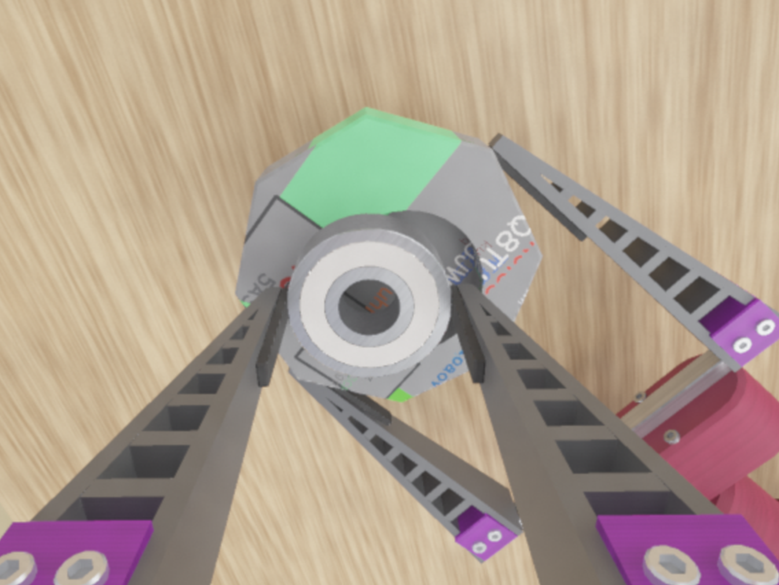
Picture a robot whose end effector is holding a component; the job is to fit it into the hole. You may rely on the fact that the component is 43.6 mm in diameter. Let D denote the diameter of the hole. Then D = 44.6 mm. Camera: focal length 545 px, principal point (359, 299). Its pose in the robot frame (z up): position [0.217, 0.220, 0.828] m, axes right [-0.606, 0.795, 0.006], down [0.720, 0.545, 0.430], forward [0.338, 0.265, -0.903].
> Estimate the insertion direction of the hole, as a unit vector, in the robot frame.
[0.00, 0.02, -1.00]

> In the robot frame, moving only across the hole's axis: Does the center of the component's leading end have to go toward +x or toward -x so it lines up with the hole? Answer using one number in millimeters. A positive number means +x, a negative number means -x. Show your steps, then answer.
Move to the right ≈ 10.5 mm, along [-0.69, 0.72, 0.01]
Move away from the viewer ≈ 0.8 mm, along [0.72, 0.69, 0.01]
x: 10.5 × -0.69 + 0.8 × 0.72 = -6.7 mm
Final answer: -6.7

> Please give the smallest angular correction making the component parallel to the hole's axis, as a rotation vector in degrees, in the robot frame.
[0, 0, 0]

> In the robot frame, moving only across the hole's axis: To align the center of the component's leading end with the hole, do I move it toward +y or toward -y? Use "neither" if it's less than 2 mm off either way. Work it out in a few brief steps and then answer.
Move to the right ≈ 10.5 mm, along [-0.69, 0.72, 0.01]
Move away from the viewer ≈ 0.8 mm, along [0.72, 0.69, 0.01]
y: 10.5 × 0.72 + 0.8 × 0.69 = 8.1 mm
Final answer: +y

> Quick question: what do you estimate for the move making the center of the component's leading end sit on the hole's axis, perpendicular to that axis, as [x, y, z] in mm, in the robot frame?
[-6.6, 8.2, 0.1]

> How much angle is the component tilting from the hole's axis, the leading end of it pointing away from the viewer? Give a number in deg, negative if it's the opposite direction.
0
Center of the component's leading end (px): (368, 287)
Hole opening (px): (405, 285)
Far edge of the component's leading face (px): (376, 352)
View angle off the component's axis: 23°
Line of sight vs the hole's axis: 24°
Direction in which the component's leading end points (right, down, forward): [0.01, -0.42, 0.91]

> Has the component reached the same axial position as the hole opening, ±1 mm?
Yes
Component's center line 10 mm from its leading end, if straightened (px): (369, 301)
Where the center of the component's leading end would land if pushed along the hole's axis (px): (368, 286)
